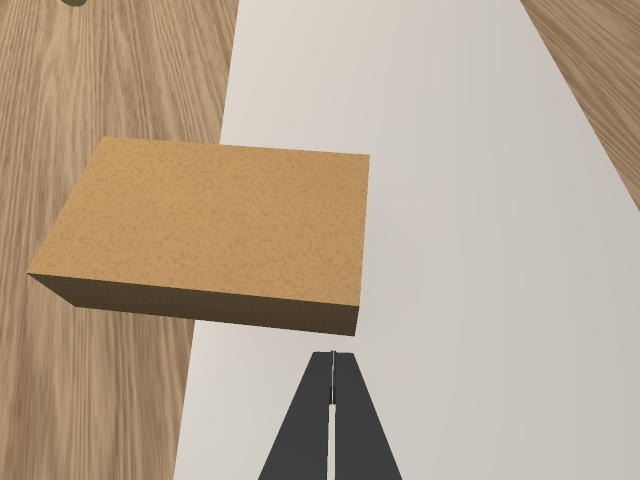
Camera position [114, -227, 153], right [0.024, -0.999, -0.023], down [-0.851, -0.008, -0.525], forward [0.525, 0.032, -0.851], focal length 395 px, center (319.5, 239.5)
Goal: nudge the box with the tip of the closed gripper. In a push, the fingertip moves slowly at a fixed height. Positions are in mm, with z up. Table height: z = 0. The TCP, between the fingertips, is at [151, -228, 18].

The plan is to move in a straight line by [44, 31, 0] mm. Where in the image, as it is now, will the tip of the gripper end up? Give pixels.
[255, 247]

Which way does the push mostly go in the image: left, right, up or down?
up

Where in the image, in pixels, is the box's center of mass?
[222, 231]

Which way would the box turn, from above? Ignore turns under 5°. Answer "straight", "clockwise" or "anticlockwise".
anticlockwise

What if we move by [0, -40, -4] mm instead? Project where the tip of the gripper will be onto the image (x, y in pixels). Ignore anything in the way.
[448, 363]

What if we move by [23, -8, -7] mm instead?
[354, 304]

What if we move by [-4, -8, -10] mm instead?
[354, 377]
